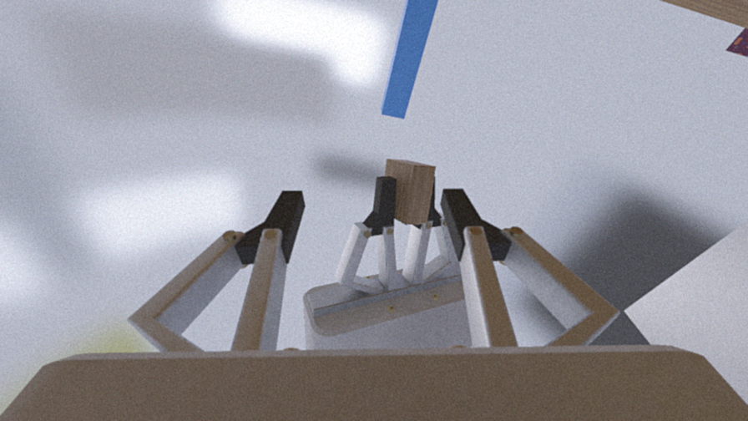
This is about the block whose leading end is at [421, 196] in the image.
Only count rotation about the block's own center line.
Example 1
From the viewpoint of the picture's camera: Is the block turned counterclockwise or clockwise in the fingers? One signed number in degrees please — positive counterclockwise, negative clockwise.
-5
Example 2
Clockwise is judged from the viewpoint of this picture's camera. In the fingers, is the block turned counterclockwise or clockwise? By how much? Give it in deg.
Clockwise, 5°
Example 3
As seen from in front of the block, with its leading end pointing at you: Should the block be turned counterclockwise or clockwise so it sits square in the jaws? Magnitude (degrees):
Counterclockwise, 5°
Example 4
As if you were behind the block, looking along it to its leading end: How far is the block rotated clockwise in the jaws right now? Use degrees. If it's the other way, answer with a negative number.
-5
